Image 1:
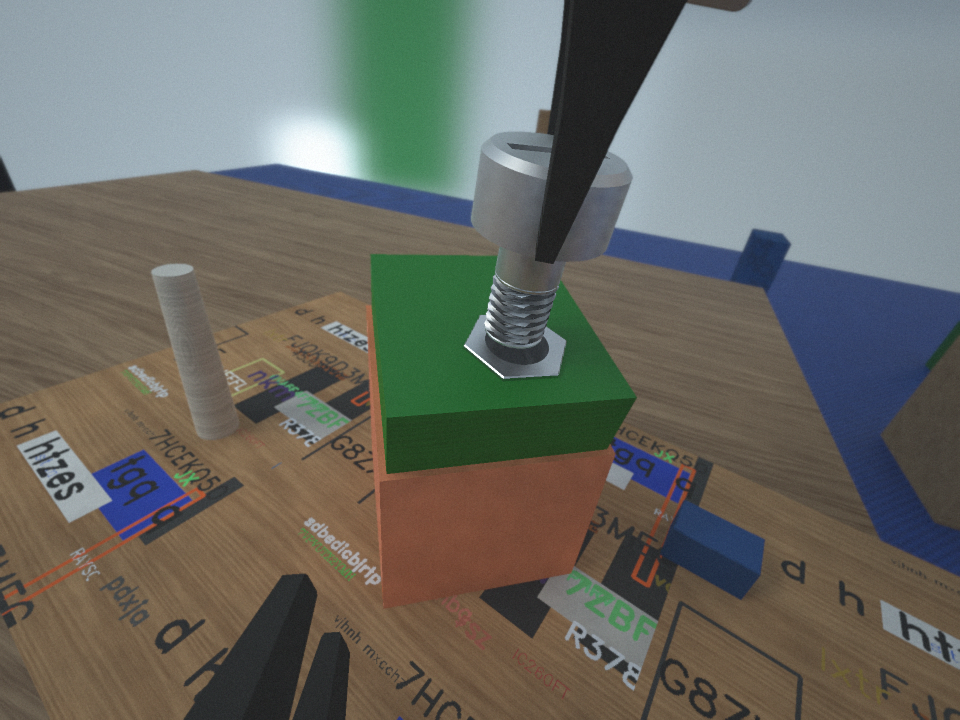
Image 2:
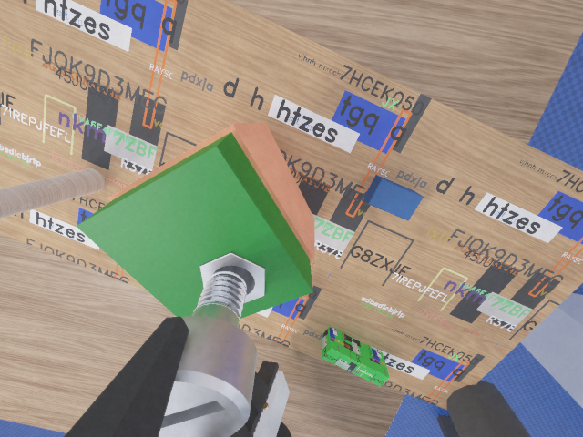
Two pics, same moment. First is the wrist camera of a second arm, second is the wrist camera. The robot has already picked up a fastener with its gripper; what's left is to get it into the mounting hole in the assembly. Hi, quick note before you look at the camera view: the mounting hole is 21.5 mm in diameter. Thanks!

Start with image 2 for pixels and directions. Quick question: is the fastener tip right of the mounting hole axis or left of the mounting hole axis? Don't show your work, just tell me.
Left
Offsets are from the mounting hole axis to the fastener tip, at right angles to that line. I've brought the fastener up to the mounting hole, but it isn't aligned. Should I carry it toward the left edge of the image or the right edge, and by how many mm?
The right edge, 2.3 mm
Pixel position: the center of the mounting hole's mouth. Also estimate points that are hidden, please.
(233, 282)
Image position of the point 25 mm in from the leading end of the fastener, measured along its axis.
(212, 329)
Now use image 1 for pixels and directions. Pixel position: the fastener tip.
(513, 331)
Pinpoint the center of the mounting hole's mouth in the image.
(517, 342)
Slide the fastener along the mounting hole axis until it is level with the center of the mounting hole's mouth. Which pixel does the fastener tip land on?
(511, 339)
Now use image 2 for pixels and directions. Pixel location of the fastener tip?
(227, 286)
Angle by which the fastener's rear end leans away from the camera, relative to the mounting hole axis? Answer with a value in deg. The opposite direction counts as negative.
-3
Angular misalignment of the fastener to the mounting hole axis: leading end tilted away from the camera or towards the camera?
Away
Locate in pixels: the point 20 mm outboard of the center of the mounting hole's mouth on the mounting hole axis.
(224, 315)
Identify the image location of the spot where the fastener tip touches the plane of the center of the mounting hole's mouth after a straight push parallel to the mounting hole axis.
(228, 281)
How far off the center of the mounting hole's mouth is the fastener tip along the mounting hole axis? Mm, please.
3.4 mm
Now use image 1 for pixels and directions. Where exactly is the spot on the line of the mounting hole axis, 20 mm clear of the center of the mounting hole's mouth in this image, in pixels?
(530, 291)
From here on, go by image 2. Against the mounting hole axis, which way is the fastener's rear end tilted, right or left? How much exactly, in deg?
1° left
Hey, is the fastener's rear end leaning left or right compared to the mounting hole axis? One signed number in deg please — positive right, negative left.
-1
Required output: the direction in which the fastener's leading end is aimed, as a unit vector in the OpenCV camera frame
[0.01, -0.46, 0.89]
